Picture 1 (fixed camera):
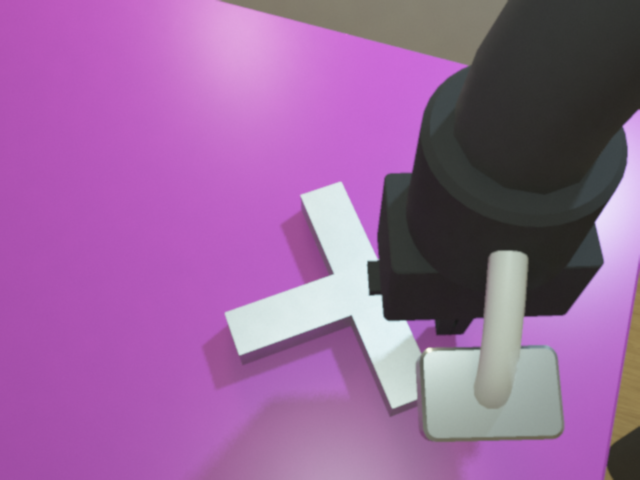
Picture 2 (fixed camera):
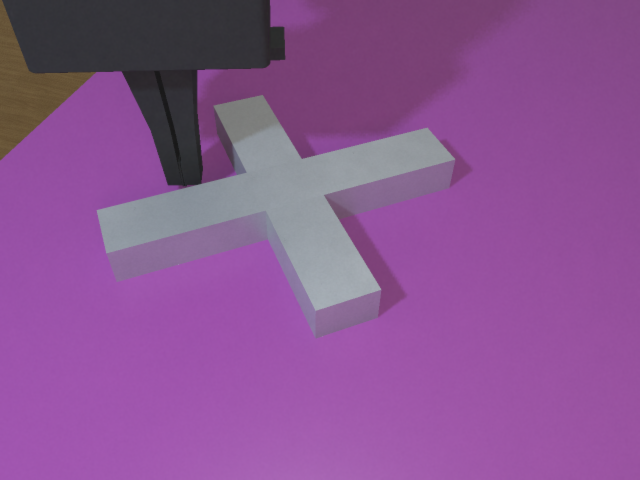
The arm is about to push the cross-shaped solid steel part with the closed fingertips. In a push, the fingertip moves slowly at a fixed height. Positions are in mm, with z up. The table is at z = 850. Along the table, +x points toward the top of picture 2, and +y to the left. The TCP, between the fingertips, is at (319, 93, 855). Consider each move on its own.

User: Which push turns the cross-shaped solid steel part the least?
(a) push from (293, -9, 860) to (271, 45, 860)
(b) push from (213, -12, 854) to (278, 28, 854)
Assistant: (b)

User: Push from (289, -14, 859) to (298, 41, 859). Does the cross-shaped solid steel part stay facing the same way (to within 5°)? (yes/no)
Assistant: yes

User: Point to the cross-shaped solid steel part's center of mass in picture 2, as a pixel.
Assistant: (285, 198)

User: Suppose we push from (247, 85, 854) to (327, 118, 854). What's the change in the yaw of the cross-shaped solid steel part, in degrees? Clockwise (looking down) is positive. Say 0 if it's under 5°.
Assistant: 43

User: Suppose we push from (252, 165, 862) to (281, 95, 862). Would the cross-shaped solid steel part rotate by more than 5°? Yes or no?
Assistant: No

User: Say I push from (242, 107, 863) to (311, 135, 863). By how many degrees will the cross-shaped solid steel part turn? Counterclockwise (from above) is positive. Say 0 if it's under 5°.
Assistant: -33

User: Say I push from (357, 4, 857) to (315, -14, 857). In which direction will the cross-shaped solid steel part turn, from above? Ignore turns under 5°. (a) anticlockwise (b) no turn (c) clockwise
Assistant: c

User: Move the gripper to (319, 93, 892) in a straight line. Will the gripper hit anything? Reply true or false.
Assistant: false

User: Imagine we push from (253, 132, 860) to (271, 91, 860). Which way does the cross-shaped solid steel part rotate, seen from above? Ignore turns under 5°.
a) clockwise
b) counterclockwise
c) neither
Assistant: c

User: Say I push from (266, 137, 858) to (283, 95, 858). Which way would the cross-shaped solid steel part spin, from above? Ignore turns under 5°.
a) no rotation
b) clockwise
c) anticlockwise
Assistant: a

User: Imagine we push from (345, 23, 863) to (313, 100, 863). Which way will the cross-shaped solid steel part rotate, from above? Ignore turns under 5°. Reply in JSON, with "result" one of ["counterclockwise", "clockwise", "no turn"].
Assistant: {"result": "counterclockwise"}

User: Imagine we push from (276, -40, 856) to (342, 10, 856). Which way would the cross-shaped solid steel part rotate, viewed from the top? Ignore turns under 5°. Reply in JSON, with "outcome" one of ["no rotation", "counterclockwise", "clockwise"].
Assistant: {"outcome": "counterclockwise"}

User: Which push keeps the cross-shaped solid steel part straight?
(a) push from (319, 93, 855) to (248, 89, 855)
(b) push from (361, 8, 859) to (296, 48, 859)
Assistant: (b)

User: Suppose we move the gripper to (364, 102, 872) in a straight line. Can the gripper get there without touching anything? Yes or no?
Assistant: Yes

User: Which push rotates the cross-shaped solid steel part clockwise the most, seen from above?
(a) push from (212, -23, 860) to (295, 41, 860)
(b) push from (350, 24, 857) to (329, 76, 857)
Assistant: (a)
